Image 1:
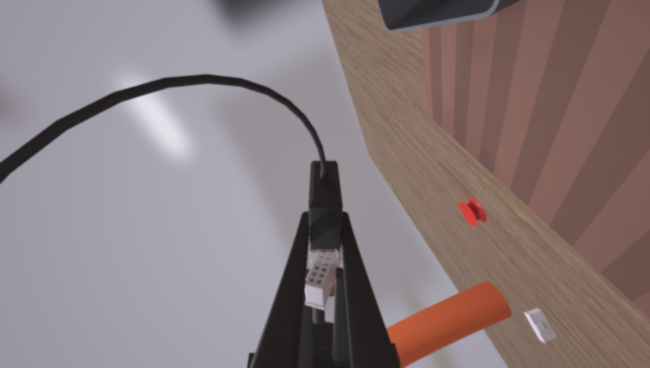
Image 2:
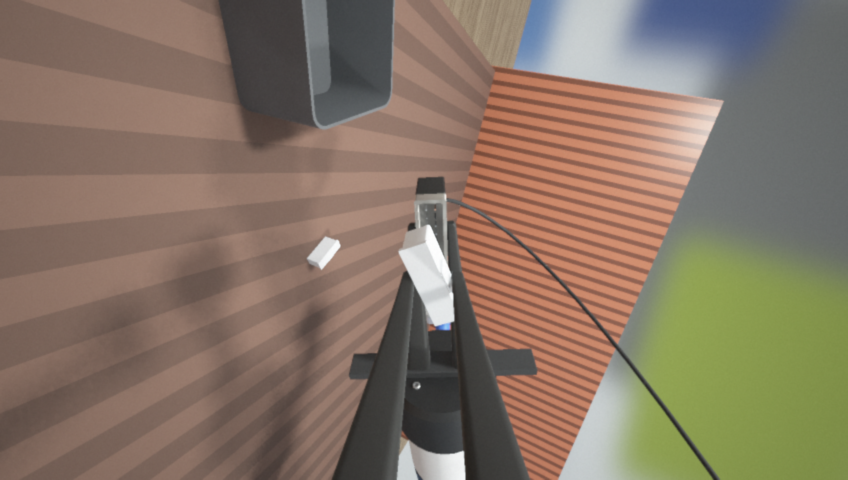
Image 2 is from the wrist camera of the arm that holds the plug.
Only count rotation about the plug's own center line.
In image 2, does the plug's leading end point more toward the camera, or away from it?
away

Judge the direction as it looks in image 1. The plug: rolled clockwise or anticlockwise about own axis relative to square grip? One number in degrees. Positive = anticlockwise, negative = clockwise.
-22

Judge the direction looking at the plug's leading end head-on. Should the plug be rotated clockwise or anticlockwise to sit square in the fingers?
anticlockwise
